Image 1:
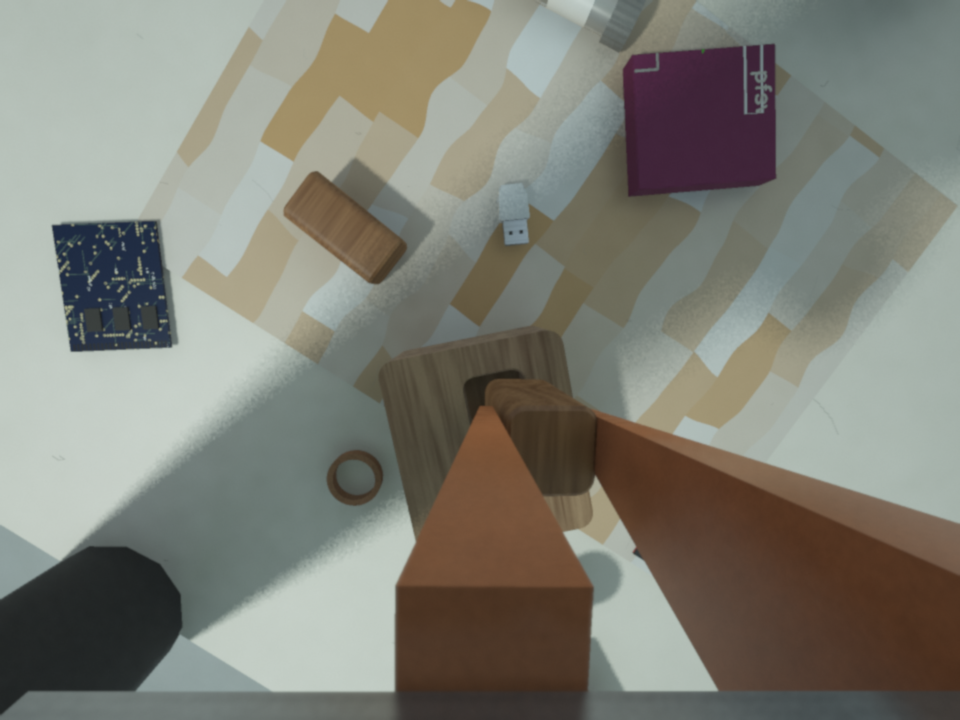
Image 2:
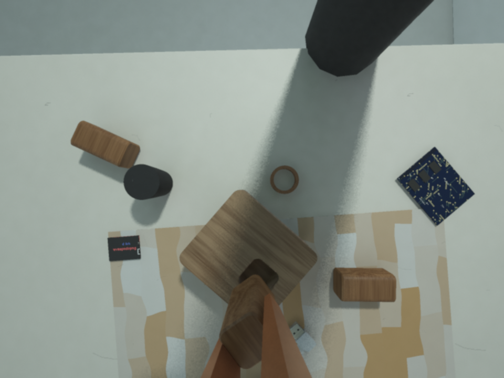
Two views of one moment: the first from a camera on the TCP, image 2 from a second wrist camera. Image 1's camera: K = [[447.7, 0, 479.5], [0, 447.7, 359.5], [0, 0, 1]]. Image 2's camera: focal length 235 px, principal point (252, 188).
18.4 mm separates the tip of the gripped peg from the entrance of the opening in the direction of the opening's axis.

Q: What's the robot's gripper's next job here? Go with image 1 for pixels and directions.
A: Tilt the gripped peg's rear end 5° to the left, pivoting on its tip. Roll it 13° anticlockwise, as seen from its rear end. Move the gripped peg 6.5 mm to the left and 1.0 mm toward the bottom of the picture. Then slide it straight in.
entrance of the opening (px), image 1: (497, 404)
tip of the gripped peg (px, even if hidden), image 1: (517, 411)
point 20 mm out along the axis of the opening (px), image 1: (501, 415)
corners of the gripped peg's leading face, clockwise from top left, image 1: (488, 381), (548, 382), (546, 441), (486, 441)
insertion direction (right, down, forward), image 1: [-0.03, -0.12, 0.99]
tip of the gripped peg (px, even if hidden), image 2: (253, 294)
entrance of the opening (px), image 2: (258, 279)
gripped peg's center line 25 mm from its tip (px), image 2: (251, 314)
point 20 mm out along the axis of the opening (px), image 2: (259, 289)
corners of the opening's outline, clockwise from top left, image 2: (257, 256), (281, 277), (260, 302), (235, 280)
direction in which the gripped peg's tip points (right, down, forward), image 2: [0.06, -0.05, 1.00]
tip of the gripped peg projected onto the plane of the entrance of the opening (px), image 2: (253, 284)
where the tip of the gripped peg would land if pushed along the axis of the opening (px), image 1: (512, 401)
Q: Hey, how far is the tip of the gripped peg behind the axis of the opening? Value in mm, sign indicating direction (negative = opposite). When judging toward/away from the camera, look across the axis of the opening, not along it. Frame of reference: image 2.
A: 4.6
